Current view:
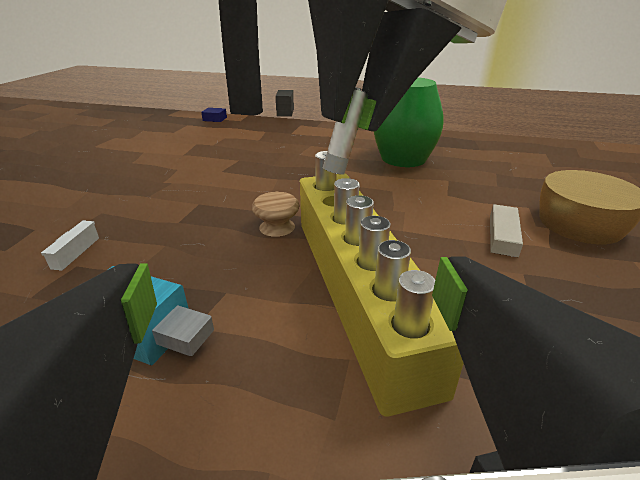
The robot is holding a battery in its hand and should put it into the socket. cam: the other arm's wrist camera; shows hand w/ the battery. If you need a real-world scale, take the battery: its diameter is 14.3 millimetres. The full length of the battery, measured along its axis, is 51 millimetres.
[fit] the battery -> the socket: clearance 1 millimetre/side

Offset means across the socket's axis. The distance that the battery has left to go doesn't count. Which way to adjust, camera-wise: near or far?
Near.
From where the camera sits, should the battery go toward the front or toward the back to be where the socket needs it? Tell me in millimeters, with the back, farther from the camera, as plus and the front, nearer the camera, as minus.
-4 mm
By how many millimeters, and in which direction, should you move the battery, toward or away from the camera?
4 mm toward the camera
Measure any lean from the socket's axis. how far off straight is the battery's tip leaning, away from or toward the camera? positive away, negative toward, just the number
-16°
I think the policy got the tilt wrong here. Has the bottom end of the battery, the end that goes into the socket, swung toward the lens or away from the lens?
toward
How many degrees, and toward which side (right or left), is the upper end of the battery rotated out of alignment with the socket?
15° to the right
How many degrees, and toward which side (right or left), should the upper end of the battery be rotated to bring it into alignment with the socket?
15° to the left
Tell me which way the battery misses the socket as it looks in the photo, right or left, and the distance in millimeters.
Left, 1 millimeter
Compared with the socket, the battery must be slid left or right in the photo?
Right
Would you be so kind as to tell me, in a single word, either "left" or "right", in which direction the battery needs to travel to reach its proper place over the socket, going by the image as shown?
right
